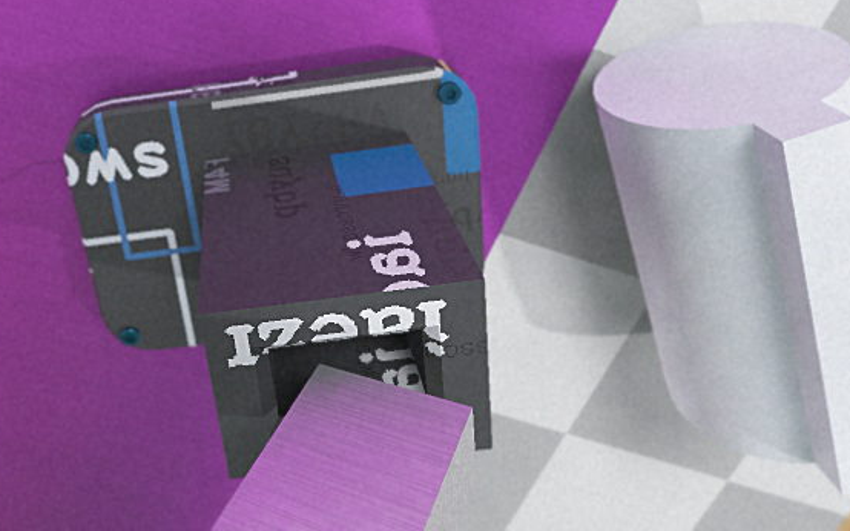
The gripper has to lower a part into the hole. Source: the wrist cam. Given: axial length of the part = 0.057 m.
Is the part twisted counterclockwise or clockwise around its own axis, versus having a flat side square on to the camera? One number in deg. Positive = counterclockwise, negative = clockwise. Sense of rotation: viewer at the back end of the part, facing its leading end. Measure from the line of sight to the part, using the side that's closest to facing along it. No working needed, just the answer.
23

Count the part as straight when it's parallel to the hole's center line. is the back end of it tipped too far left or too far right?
left

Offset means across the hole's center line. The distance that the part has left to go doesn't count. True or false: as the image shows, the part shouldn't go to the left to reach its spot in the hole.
False

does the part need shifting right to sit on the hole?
no
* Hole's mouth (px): (350, 384)
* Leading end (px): (395, 417)
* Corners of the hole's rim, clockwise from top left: (268, 358), (425, 338), (430, 409), (279, 427)
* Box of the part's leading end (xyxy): [319, 363, 476, 476]
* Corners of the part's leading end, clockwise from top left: (319, 363), (472, 406), (476, 476), (328, 427)
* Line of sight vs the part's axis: 49°
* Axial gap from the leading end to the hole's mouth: 7 mm
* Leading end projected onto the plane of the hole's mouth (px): (385, 382)
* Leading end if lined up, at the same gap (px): (358, 419)
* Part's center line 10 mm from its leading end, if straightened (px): (412, 479)
